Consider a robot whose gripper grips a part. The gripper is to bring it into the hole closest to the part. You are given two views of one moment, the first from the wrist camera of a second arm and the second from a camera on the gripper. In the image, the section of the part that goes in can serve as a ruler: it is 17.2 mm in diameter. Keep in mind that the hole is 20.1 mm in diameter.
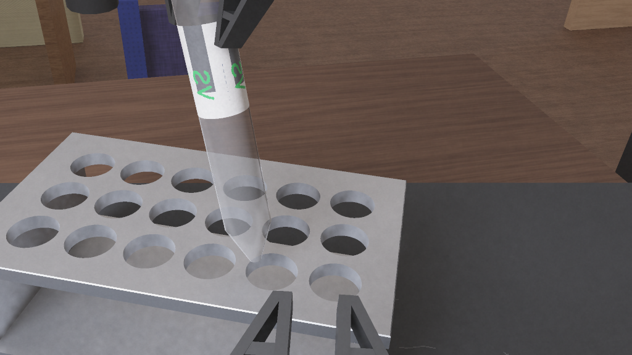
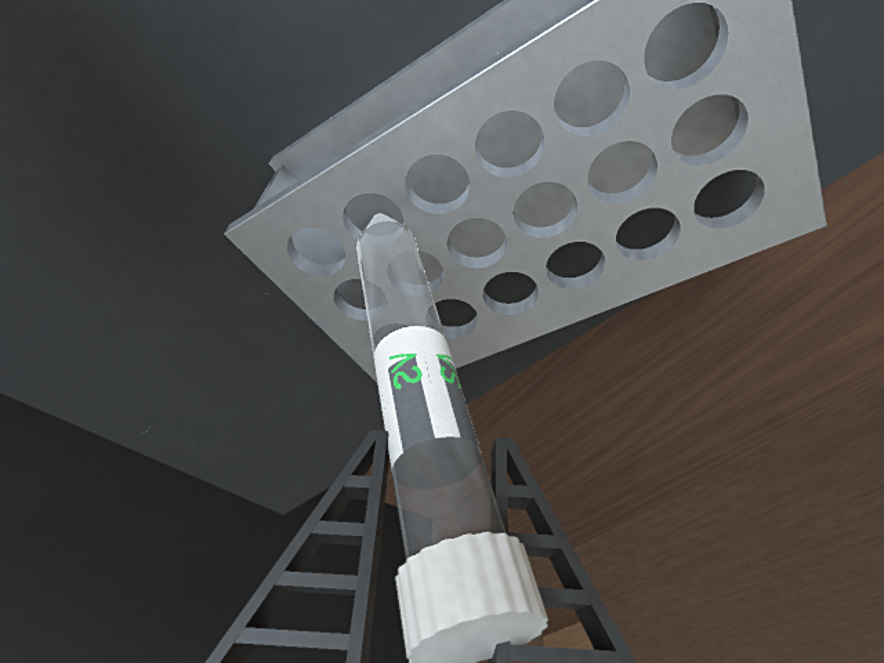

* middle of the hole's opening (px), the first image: (271, 271)
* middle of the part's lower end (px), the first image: (255, 259)
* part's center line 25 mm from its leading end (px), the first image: (243, 200)
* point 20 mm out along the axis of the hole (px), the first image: (272, 231)
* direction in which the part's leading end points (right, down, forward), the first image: [0.14, 0.90, 0.42]
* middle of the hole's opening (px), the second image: (373, 220)
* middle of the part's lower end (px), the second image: (379, 219)
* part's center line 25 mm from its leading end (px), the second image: (390, 266)
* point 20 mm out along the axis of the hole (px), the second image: (363, 256)
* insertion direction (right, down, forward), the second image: [0.05, -0.68, 0.73]
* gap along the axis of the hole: 7 mm
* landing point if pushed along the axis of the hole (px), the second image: (382, 207)
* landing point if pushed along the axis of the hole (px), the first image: (255, 273)
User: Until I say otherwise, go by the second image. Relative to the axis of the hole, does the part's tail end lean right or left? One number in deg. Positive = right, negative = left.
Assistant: 14
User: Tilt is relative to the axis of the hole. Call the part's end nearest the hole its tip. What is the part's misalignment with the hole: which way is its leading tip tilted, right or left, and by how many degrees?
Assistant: Left, 14 degrees
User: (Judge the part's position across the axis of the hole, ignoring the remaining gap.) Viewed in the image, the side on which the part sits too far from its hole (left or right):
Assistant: Right
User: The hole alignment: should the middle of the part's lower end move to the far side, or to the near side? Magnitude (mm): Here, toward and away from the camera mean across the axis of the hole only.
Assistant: 6 mm to the far side
